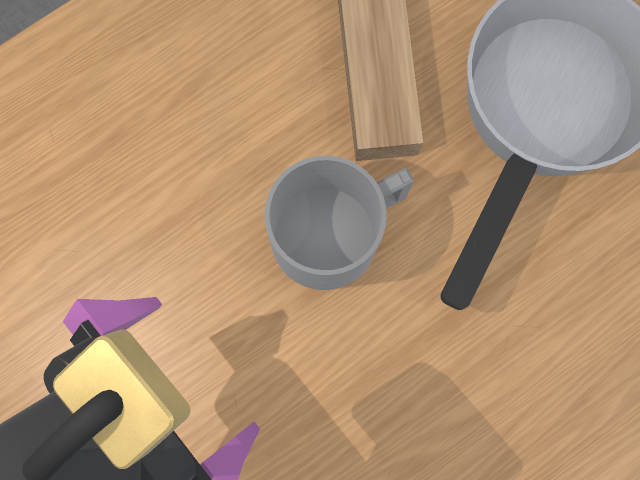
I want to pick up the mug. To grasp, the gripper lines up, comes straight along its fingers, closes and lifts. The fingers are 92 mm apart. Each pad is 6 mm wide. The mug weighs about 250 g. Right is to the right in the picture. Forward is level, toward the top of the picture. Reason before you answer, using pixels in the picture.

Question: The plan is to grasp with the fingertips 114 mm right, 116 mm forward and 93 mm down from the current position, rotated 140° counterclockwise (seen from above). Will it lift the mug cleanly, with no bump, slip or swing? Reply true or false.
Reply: Open fingertips: (376, 272) and (377, 152)
Their height above the table: 64 mm
Way in: clear.
The fingers overlap it by 29 mm from their tips.
Width at the pads: 62 mm
Once gripped, the pads press on it head-on.
Weight: about 250 g
Center of mass: (331, 225)
The pads can hold that.
Answer: true
